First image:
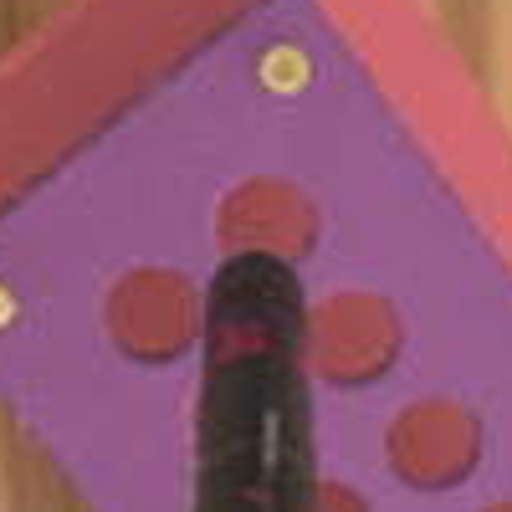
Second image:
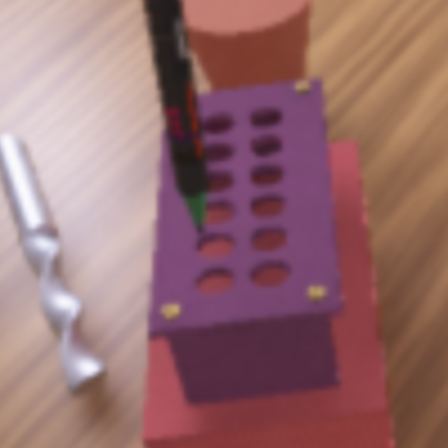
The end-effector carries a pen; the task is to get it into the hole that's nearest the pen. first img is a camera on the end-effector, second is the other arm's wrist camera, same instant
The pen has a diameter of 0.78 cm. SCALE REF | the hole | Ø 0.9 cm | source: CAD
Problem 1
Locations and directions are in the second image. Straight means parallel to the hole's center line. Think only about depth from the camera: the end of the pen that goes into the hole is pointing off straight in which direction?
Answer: Toward the camera
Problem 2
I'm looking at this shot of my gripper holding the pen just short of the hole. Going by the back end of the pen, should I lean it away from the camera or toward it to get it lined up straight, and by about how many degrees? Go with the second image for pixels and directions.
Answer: Toward the camera, 2°
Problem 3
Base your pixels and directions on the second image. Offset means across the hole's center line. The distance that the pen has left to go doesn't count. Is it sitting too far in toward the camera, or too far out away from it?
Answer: Too far in toward the camera
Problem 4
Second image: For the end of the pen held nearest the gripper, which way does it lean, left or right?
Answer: right
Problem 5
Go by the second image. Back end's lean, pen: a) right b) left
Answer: a
